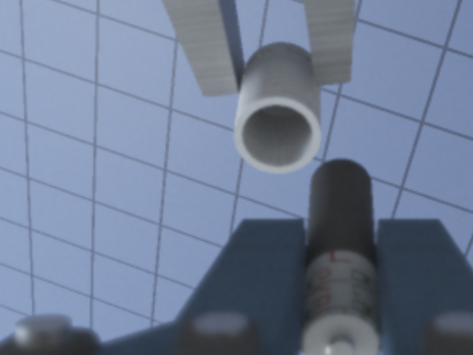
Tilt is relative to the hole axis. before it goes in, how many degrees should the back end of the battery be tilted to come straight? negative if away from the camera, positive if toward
-4.6°

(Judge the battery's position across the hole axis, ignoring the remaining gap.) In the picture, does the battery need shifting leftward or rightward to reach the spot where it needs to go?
It needs shifting leftward.

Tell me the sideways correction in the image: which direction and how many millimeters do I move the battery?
Left, 11.4 mm

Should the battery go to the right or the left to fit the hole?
It should go to the left.
